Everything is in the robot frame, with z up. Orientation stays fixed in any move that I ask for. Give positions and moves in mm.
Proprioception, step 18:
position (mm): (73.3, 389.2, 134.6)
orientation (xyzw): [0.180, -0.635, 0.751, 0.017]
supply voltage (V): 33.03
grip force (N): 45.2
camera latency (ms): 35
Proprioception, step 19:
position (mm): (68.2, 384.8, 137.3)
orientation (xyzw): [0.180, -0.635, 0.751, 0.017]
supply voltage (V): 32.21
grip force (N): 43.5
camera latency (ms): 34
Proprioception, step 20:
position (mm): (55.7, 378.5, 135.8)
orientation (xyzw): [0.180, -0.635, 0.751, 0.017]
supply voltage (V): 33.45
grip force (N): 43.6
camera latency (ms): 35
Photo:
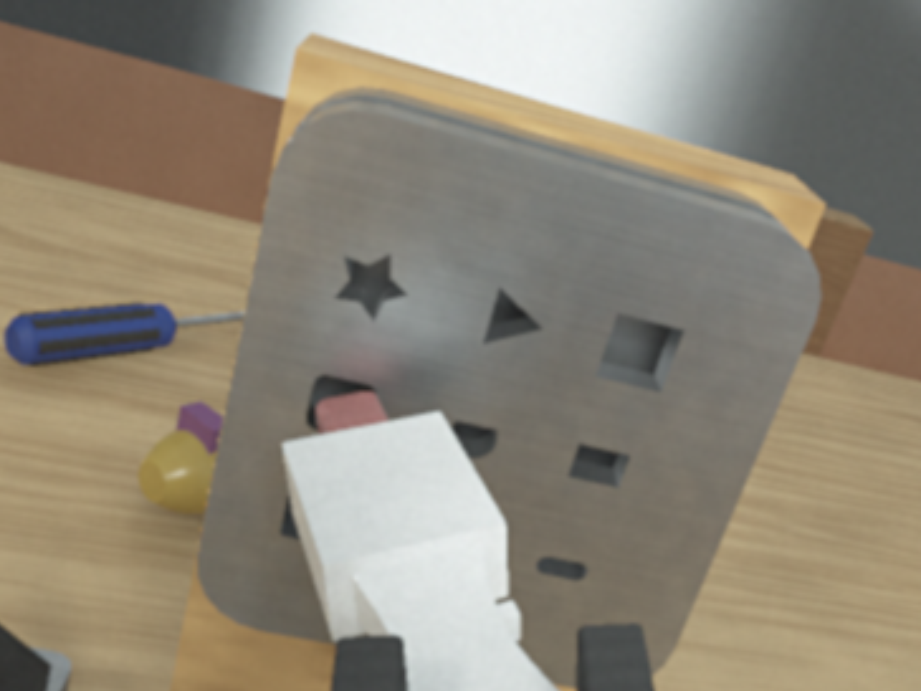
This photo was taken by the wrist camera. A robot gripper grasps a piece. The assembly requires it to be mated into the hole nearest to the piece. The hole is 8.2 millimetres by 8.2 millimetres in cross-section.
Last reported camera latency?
35 ms
